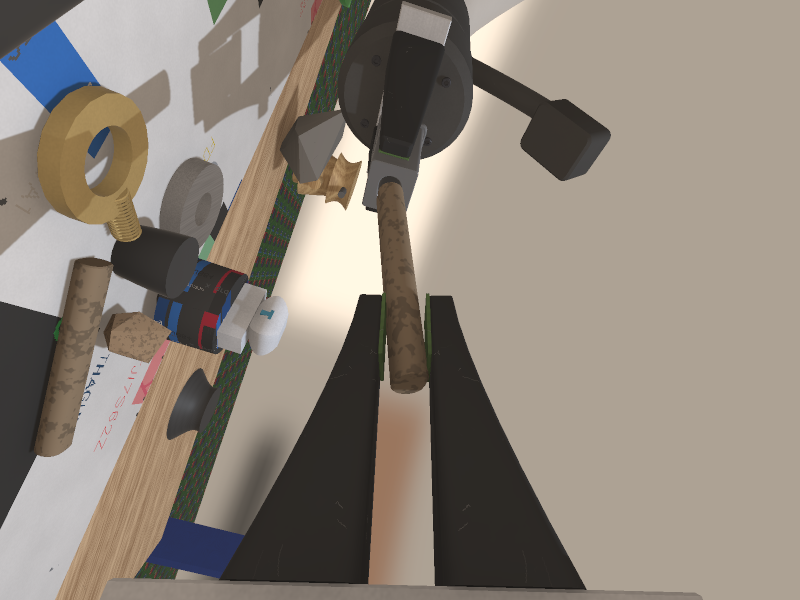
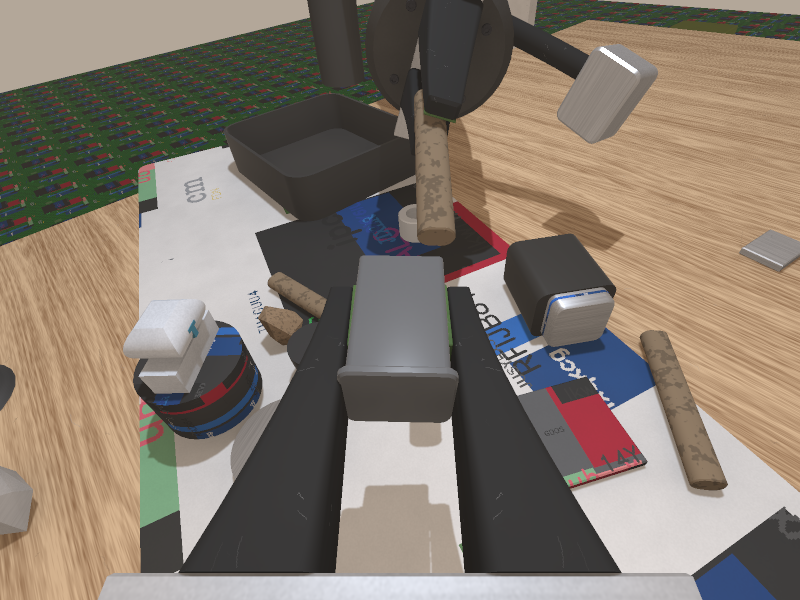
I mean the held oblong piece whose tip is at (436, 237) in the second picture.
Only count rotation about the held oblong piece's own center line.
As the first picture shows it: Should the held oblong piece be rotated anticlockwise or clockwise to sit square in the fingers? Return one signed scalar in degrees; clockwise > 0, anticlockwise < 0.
-12.0
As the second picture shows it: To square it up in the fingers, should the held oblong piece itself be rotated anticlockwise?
No
